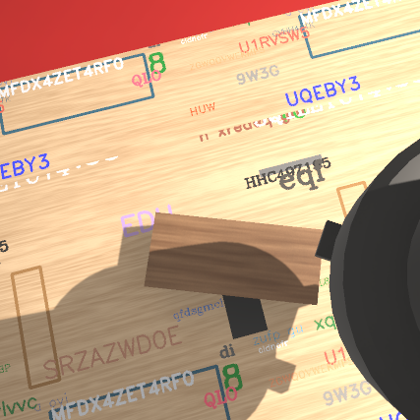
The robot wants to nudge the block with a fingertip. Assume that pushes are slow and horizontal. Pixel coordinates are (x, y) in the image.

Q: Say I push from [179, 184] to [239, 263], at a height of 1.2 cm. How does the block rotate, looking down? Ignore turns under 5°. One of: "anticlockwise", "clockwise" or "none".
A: anticlockwise
